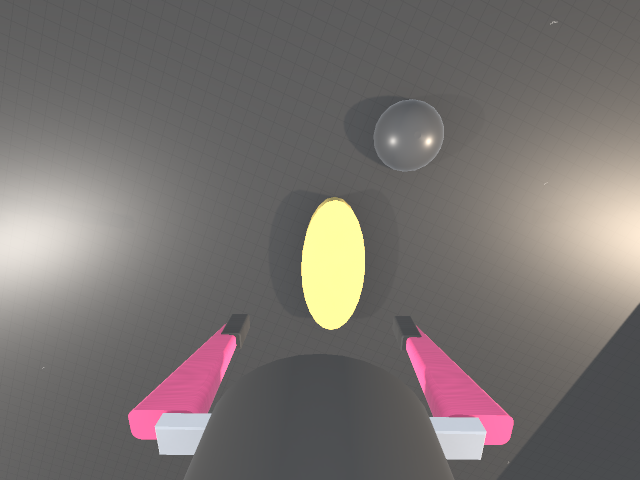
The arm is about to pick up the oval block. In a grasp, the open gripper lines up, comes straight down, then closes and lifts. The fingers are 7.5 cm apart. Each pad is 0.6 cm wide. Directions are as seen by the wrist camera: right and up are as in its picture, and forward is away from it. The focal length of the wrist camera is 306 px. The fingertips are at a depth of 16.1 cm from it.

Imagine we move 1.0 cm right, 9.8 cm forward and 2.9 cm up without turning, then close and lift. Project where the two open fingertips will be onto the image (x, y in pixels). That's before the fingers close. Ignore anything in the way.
[288, 256] and [377, 257]

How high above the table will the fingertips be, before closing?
0.3 cm

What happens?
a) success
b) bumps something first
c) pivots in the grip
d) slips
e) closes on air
a
